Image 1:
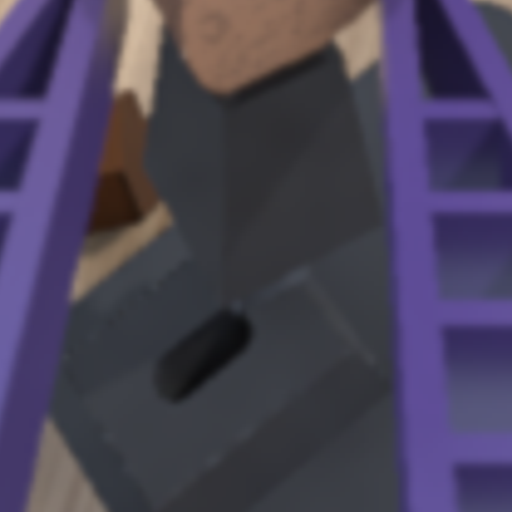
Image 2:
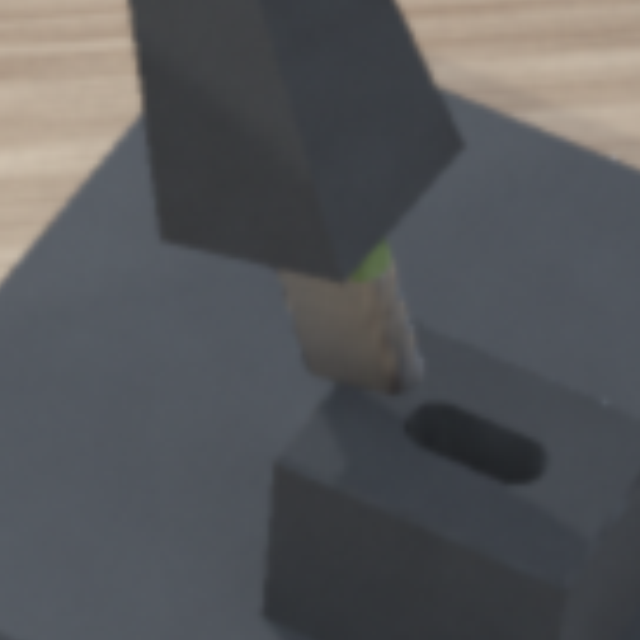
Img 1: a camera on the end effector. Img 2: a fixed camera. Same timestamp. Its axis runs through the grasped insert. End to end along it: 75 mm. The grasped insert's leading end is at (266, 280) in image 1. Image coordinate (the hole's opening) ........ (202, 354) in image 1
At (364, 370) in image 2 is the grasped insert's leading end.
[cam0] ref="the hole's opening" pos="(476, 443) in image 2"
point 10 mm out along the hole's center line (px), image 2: (490, 324)
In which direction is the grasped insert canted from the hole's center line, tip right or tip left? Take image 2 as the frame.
right
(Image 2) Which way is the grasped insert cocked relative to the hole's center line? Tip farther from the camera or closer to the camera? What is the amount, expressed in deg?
7° closer
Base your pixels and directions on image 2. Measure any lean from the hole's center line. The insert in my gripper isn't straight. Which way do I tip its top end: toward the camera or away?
Toward the camera.
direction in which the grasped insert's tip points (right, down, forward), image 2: [0.27, 0.71, 0.65]
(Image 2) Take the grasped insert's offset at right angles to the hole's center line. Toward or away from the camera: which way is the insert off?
Away from the camera
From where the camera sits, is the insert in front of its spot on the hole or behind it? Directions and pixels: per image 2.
behind
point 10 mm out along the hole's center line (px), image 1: (160, 322)
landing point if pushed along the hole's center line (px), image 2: (362, 399)
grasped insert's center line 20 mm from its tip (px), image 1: (259, 146)
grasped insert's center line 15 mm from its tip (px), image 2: (305, 169)
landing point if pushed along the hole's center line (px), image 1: (275, 288)
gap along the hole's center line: 2.5 mm
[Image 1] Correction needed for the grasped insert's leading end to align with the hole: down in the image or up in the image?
down
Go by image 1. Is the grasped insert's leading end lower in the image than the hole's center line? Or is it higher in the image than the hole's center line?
higher
